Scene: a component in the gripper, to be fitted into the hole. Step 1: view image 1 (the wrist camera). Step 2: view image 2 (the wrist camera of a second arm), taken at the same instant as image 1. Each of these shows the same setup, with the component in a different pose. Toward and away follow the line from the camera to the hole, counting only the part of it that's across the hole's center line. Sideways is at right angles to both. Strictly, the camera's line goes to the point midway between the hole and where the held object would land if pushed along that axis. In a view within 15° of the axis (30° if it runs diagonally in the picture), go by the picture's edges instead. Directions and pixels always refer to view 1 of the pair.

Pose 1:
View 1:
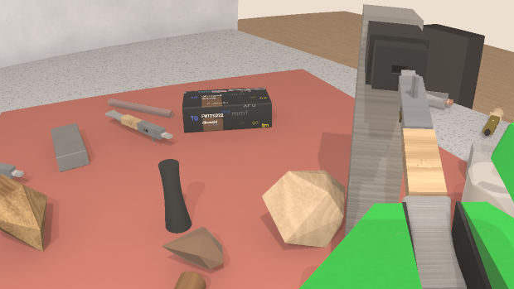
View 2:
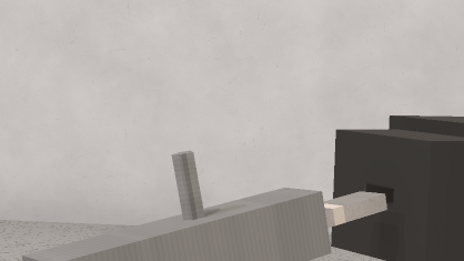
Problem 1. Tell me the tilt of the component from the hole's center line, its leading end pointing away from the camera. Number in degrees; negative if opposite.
-9
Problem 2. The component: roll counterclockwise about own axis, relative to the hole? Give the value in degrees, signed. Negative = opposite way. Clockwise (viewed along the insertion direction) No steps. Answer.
4
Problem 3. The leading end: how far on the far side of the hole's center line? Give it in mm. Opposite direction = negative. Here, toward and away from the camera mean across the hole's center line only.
1.1
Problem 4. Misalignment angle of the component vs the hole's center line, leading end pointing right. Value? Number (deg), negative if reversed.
5
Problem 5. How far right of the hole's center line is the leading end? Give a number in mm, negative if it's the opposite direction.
2.4
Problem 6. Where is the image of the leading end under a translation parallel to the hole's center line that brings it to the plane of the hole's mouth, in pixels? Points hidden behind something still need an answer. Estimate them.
(407, 70)

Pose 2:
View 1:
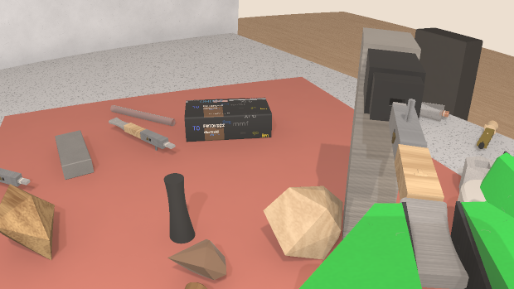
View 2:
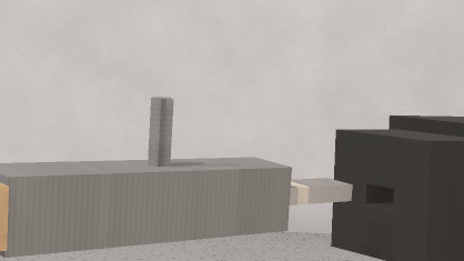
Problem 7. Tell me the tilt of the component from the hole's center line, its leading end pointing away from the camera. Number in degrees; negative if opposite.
0
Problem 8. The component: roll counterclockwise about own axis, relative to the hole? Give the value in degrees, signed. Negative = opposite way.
-3
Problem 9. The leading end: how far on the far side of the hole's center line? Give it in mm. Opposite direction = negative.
-1.2
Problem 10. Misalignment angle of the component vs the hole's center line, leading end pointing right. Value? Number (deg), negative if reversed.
0
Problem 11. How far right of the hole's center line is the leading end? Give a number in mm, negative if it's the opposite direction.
0.5
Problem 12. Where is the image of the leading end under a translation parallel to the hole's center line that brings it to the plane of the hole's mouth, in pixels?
(397, 99)

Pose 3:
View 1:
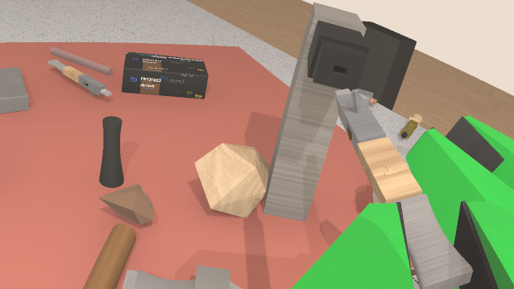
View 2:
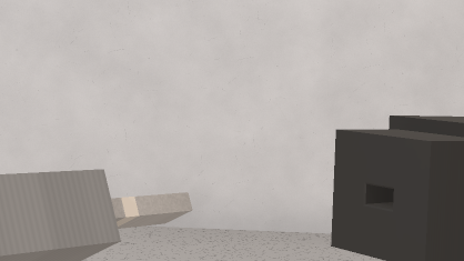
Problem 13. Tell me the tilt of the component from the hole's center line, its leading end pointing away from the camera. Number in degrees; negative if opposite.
-4
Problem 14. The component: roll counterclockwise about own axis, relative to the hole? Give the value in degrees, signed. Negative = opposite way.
24
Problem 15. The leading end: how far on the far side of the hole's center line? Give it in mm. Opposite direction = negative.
-0.8
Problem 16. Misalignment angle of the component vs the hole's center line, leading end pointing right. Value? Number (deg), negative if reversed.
-7
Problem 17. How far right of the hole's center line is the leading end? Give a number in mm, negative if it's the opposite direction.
-1.2
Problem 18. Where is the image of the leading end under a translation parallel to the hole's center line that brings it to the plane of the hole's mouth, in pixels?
(336, 69)

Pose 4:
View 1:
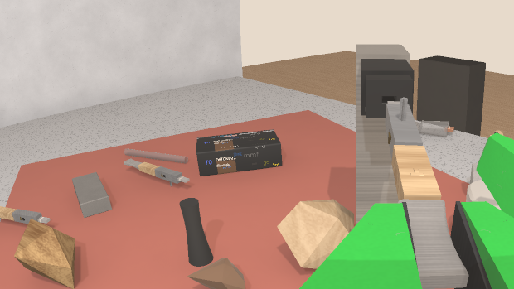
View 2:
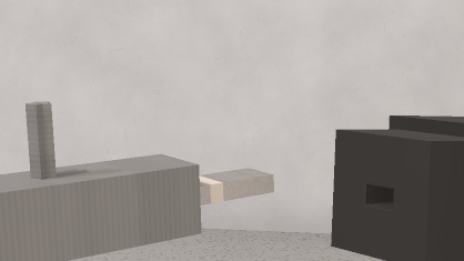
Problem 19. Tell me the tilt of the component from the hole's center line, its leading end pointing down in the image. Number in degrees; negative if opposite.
-6
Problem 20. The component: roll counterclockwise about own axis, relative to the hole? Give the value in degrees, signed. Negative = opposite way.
-3
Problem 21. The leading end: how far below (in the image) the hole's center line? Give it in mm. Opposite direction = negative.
-3.1
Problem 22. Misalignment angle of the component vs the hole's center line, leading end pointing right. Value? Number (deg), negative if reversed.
-1
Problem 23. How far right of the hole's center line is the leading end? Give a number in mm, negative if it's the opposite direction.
0.4
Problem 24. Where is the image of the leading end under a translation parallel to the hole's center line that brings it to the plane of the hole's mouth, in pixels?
(390, 92)

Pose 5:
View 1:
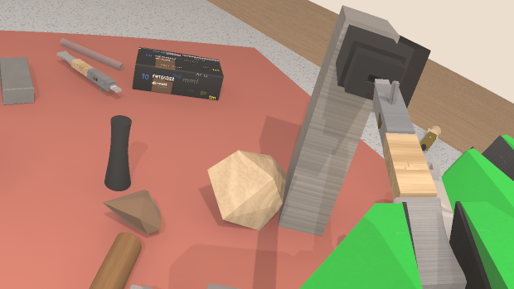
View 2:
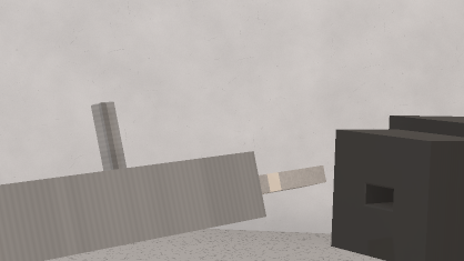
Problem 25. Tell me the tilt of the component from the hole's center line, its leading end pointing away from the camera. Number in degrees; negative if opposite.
-5
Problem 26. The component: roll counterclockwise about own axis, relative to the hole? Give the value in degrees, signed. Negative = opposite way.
14
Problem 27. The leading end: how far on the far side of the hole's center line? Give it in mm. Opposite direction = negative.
-2.5
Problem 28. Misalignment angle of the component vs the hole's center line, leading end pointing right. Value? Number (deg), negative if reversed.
2
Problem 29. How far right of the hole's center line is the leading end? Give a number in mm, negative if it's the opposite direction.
2.0
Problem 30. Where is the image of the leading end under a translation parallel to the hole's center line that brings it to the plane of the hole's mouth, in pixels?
(377, 72)
